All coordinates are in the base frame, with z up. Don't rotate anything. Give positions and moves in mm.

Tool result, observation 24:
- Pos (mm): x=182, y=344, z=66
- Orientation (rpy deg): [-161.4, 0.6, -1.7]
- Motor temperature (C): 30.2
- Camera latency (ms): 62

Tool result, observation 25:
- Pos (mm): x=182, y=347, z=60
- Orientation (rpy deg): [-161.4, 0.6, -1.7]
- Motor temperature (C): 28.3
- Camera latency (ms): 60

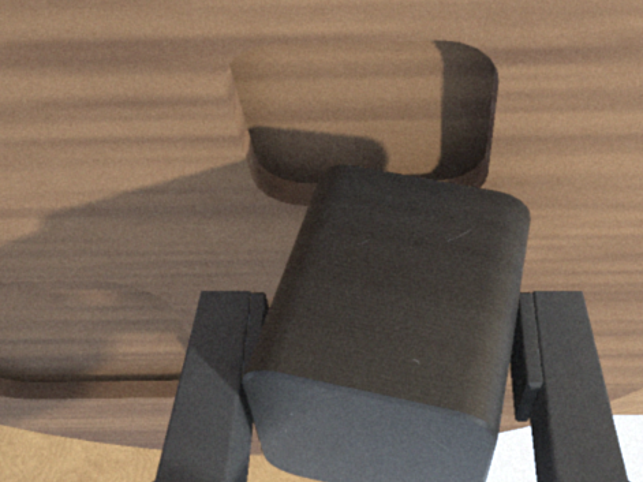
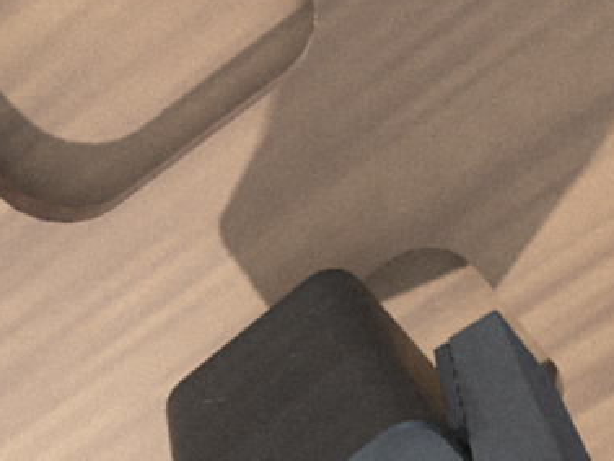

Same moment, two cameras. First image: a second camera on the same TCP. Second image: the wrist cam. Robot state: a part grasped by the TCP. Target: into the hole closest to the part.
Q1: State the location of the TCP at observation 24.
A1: x=182, y=344, z=66
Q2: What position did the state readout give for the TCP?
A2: x=182, y=347, z=60
